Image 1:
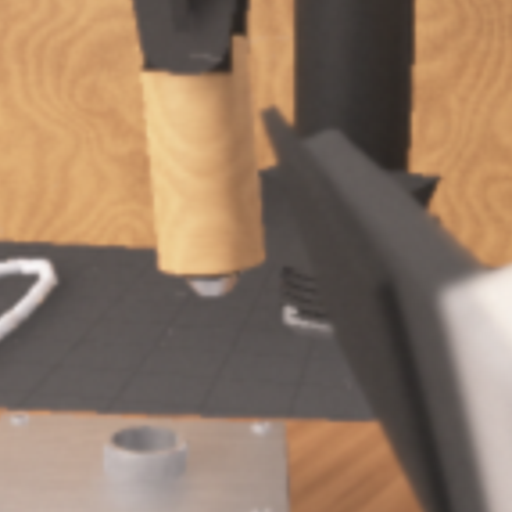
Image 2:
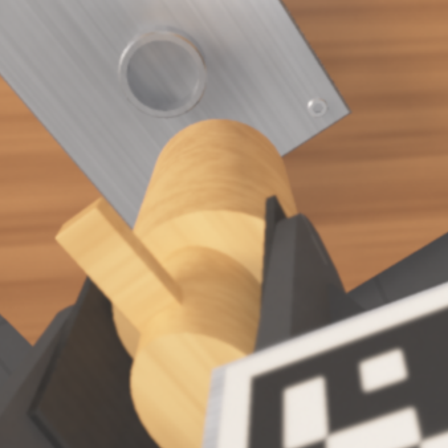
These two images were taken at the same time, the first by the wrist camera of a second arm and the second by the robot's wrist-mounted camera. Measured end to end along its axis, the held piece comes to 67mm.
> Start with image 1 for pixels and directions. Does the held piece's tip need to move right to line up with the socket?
No

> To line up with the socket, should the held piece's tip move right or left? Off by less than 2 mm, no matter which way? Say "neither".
Left

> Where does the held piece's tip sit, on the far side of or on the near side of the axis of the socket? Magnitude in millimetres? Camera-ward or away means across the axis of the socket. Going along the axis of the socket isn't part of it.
Far side, 3.1 mm

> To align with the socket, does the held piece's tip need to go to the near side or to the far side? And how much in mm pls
Near side, 3.1 mm

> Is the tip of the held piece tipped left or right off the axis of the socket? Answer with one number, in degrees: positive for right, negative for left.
+5

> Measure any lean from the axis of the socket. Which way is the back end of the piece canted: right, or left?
It's canted left.

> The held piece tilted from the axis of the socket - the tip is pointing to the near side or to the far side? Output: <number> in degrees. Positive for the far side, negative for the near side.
-2
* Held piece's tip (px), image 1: [214, 291]
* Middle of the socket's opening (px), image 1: [145, 439]
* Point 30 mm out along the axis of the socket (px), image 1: [146, 294]
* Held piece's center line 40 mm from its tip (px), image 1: [196, 86]
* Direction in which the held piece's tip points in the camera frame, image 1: [0.12, 0.97, 0.21]
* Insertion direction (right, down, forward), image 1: [0.04, 0.96, 0.27]
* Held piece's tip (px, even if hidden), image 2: [221, 174]
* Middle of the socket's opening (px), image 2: [163, 76]
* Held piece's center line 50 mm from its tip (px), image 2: [216, 314]
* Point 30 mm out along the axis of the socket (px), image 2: [152, 123]
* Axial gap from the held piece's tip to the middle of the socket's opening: 29.9 mm
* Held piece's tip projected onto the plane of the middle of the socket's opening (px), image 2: [219, 119]
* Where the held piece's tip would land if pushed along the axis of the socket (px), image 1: [211, 434]

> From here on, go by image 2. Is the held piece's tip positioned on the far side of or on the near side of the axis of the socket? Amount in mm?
Far side, 7.5 mm

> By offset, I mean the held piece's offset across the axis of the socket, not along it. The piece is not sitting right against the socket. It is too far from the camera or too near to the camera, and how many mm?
Too far from the camera, by 7.5 mm.

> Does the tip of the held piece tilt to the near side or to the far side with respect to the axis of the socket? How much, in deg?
Far side, 5 degrees

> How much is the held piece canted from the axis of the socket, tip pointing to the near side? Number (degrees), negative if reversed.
-5
